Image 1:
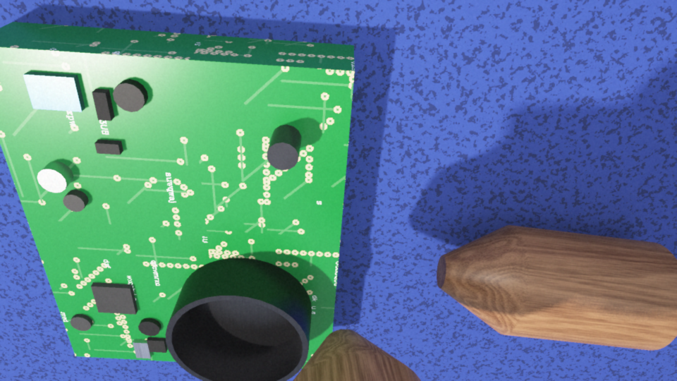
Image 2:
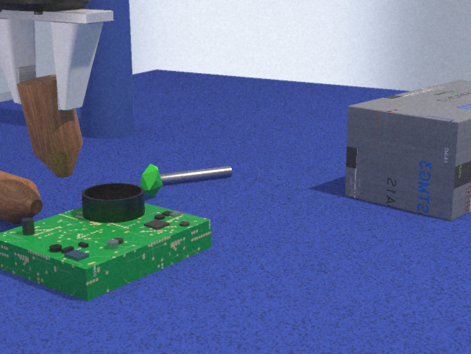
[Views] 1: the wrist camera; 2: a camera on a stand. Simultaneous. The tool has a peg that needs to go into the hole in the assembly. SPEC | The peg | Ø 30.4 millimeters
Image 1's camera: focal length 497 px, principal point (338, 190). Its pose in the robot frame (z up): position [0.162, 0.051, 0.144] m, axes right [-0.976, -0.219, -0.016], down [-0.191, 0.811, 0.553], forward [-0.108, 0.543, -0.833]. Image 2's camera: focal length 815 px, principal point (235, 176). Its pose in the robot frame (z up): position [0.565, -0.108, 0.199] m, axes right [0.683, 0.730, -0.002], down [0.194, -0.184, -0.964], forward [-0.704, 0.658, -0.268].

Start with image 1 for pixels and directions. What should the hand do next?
Tilt the peg's rear end 6.3 deg left and 6.9 deg away from the camera, pivoting on its tip. Move the peg 26 mm left and 16 mm away from the camera. Then guide it straight in.
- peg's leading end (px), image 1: (342, 343)
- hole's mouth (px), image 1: (237, 346)
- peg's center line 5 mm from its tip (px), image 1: (345, 359)
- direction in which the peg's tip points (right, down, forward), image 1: [-0.11, -0.46, 0.88]
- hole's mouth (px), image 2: (113, 191)
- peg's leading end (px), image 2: (64, 175)
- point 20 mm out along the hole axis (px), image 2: (111, 159)
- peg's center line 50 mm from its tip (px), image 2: (46, 95)
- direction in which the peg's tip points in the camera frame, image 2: [0.16, 0.95, 0.28]
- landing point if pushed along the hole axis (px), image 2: (65, 188)
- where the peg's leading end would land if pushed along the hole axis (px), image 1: (343, 316)
